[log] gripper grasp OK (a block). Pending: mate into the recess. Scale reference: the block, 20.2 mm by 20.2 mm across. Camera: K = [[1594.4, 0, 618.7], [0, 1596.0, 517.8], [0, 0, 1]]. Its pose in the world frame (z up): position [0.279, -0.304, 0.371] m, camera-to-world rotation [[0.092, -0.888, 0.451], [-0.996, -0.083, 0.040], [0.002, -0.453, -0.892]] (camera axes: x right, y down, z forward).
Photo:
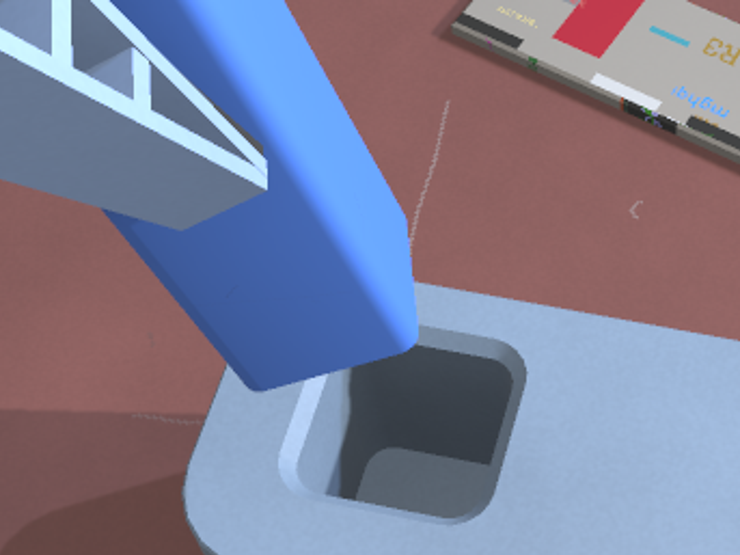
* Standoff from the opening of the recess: 24.4 mm

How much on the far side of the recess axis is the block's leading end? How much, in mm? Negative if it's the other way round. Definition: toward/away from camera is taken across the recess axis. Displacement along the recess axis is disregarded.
2.0

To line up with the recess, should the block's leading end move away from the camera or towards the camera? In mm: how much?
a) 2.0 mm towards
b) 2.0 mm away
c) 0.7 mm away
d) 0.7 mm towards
a

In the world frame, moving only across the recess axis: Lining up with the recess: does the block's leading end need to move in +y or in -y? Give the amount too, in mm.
5.6 mm -y
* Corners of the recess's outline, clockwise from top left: (340, 322), (518, 355), (471, 517), (285, 480)

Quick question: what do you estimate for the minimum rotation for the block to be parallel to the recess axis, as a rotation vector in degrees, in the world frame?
[14, 0, 0]
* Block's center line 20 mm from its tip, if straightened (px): (296, 186)
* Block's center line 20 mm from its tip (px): (250, 186)
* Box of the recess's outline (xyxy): [285, 322, 518, 517]

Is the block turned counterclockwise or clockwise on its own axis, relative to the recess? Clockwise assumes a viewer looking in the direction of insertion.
Counterclockwise

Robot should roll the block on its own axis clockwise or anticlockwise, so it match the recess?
clockwise

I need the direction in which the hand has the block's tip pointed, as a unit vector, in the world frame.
[0.00, -0.24, -0.97]
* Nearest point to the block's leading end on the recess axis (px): (378, 305)

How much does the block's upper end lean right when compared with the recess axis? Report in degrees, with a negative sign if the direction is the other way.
-13

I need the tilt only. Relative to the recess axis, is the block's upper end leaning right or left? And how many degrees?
13° left

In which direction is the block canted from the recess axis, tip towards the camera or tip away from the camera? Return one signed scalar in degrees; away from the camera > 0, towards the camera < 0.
-5

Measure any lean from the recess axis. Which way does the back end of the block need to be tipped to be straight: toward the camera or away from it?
The back end needs to be tipped toward the camera.
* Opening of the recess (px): (404, 416)

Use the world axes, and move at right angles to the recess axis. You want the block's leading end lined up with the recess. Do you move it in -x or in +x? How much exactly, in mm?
0.1 mm +x
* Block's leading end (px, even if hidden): (328, 301)
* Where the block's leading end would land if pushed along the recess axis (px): (359, 413)
